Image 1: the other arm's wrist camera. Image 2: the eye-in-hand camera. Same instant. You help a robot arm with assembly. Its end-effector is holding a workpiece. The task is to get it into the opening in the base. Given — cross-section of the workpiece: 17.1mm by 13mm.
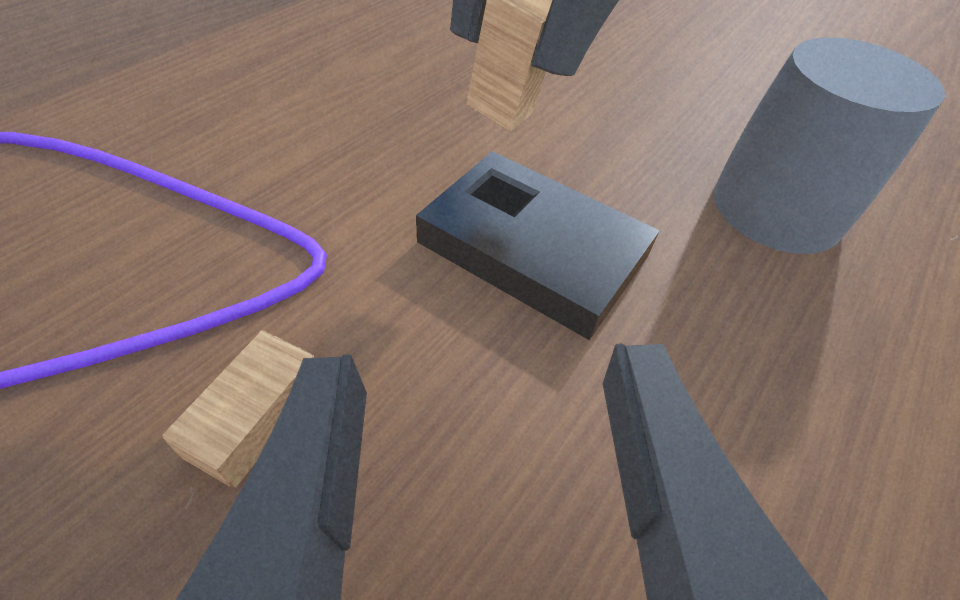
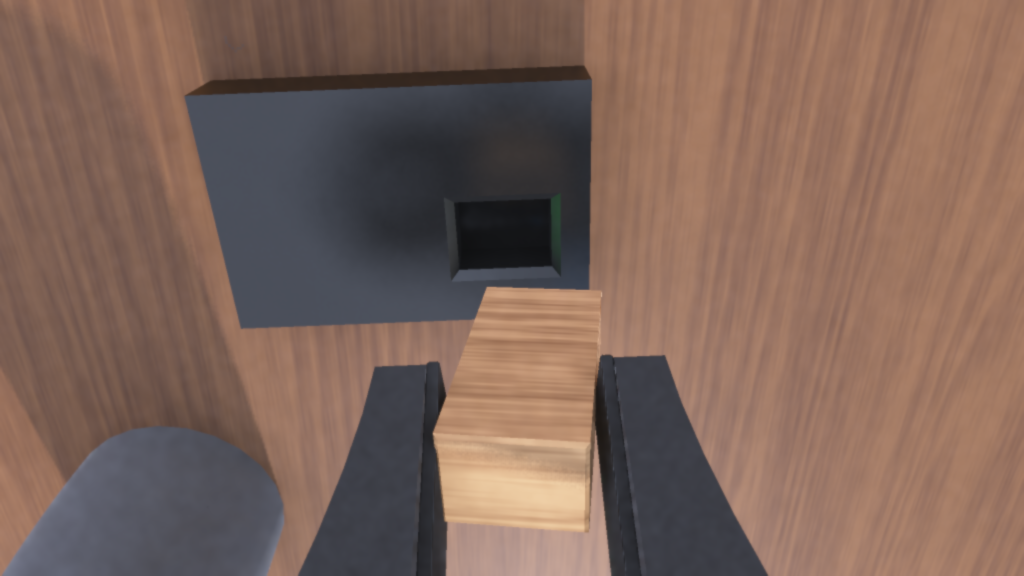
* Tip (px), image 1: (499, 110)
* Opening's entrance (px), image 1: (502, 191)
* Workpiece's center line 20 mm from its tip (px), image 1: (514, 51)
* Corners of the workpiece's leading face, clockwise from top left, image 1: (467, 105), (489, 89), (529, 114), (509, 131)
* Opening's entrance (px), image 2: (504, 238)
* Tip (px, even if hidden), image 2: (544, 324)
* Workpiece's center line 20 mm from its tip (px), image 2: (528, 403)
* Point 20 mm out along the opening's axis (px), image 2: (504, 287)
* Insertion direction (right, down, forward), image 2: [-0.02, -0.46, 0.89]
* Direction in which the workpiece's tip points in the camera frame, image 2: [0.14, -0.47, 0.87]
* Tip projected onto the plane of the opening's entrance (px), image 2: (536, 248)
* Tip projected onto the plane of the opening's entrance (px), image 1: (492, 181)

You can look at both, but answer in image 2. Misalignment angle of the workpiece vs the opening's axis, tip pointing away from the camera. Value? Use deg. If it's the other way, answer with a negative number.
0

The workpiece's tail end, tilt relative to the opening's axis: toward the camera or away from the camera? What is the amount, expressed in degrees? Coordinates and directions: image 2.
0°

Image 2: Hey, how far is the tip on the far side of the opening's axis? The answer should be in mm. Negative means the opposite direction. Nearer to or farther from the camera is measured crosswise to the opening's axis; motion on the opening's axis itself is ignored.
+2.5

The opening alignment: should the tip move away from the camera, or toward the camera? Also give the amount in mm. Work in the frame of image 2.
2.5 mm toward

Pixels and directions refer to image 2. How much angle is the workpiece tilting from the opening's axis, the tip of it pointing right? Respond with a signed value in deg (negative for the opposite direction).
+9

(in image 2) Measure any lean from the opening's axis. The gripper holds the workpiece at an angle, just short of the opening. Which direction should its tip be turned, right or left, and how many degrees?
Left, 9 degrees

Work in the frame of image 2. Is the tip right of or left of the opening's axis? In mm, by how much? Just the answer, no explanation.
6.0 mm right

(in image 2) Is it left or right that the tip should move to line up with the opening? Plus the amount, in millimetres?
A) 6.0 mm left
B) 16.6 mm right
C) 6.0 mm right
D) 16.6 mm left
A
